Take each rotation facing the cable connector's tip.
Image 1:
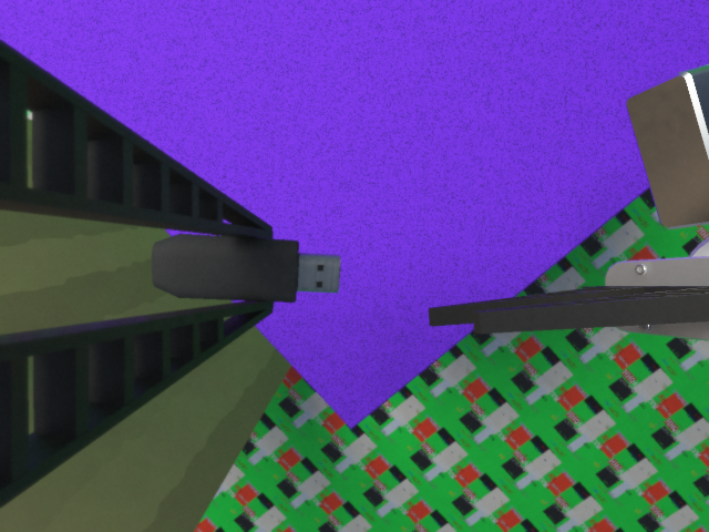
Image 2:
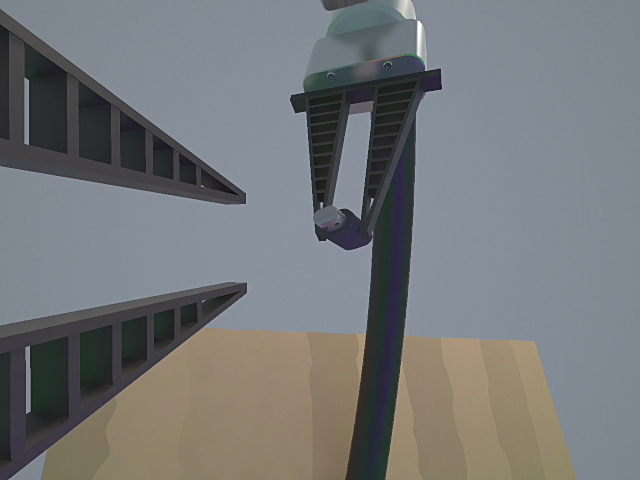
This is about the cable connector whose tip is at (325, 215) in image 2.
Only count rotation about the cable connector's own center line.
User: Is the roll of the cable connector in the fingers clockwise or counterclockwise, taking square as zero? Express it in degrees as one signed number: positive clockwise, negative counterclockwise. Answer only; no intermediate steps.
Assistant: -16
